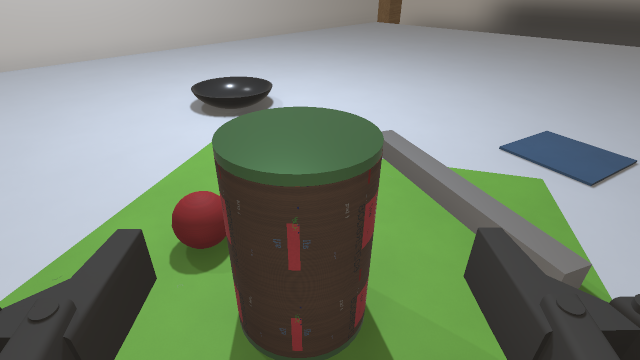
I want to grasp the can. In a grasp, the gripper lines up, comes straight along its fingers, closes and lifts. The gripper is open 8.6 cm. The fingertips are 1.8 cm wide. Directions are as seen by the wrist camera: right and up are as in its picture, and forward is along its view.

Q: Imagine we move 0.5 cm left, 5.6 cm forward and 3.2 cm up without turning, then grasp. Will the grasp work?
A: Yes
